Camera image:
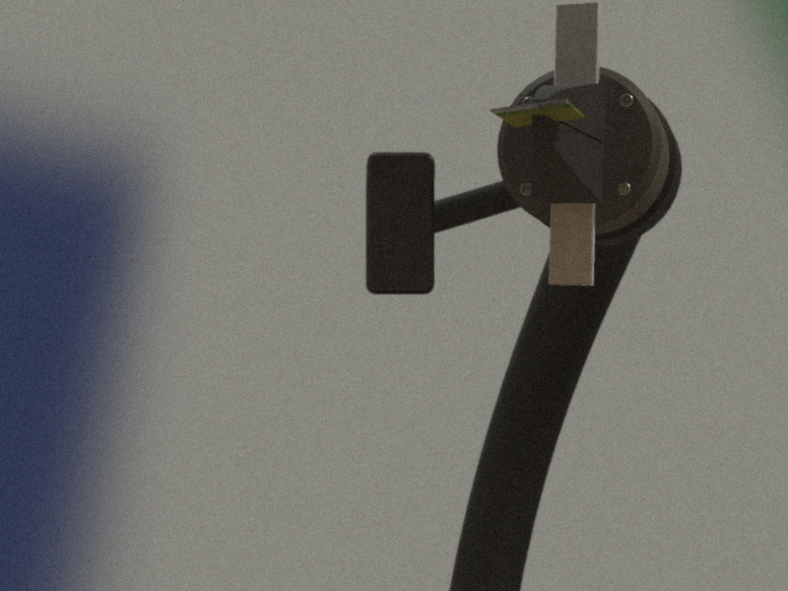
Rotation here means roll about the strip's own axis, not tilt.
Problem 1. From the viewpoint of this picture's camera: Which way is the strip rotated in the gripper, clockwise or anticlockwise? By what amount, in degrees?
Anticlockwise, 6°
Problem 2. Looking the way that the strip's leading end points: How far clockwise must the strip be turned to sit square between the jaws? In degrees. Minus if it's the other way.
-6
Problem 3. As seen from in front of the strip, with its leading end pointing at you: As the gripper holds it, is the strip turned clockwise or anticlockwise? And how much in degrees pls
Anticlockwise, 6°
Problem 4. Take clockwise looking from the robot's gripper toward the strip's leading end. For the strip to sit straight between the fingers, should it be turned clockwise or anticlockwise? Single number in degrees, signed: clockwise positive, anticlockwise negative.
-6
